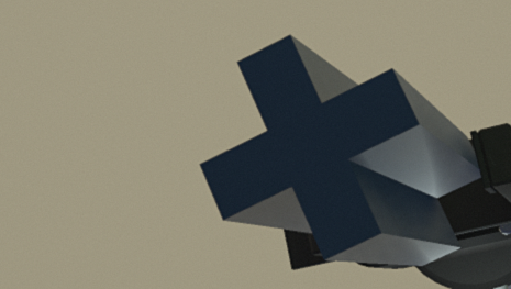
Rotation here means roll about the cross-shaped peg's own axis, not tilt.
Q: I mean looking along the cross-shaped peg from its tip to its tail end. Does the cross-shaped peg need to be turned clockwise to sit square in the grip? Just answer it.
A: Yes
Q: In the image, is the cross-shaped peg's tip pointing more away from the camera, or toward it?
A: Toward
